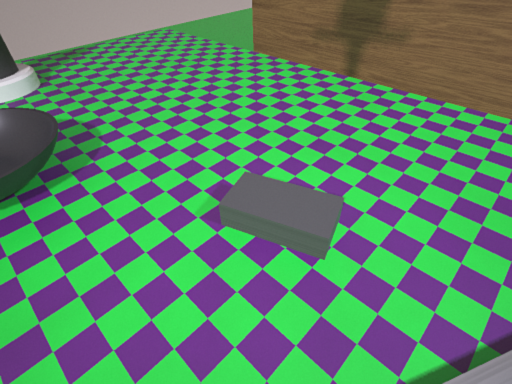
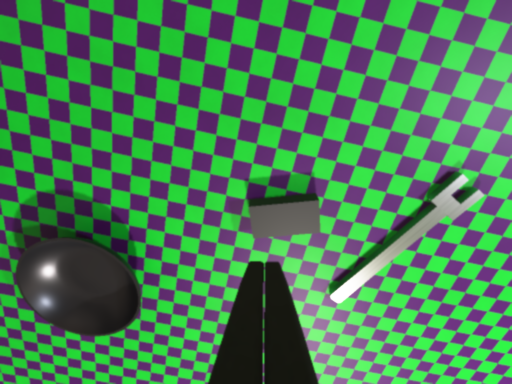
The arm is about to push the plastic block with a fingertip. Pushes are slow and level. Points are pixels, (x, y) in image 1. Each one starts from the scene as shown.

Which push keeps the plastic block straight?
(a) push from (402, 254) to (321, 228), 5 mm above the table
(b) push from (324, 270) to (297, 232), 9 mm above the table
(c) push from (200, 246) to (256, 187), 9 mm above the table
(a)
